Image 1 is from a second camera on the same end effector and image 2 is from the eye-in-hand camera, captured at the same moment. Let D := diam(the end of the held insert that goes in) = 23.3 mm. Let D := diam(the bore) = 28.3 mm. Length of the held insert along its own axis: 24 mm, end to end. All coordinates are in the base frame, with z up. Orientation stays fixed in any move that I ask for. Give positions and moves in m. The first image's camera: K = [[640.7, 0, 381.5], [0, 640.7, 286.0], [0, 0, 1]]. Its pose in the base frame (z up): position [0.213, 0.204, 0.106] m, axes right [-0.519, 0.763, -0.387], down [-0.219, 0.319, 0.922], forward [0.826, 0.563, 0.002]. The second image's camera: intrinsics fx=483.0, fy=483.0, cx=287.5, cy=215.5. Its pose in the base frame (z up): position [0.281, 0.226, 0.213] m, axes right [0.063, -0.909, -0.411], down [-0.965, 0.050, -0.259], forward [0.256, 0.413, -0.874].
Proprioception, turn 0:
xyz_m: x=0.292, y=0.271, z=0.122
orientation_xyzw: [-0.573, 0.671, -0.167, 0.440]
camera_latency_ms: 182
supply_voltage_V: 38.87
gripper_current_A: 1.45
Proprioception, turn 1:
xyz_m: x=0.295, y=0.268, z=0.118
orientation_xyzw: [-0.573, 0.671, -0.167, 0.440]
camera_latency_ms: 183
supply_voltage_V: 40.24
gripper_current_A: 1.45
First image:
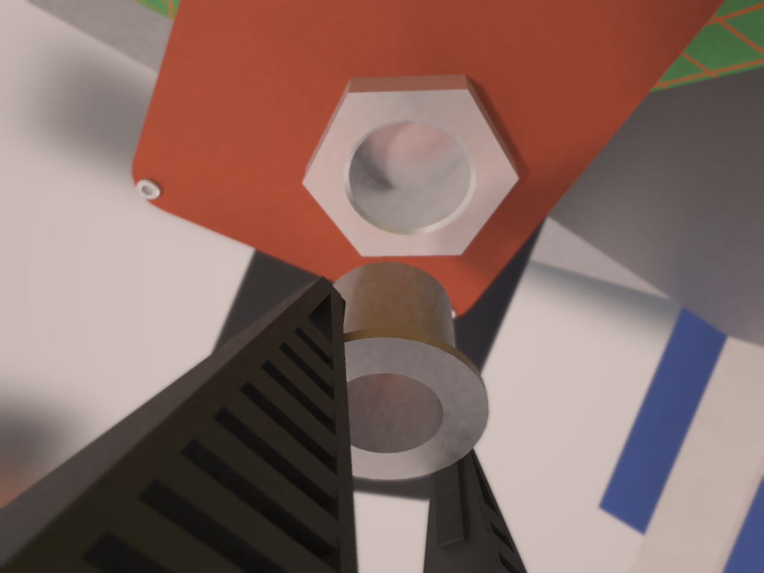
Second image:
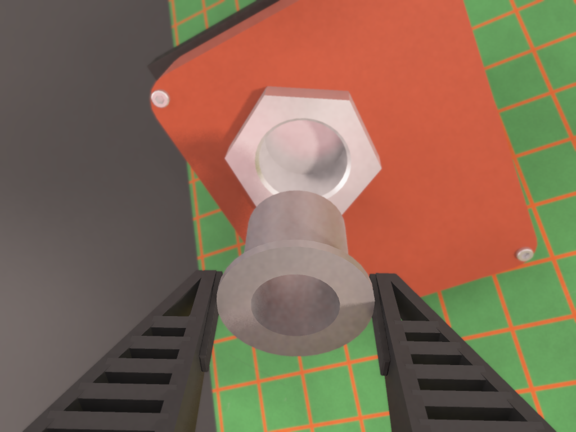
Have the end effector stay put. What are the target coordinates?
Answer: x=0.295, y=0.268, z=0.118

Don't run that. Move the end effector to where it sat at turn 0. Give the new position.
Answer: x=0.292, y=0.271, z=0.122

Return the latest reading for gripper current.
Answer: 1.45 A
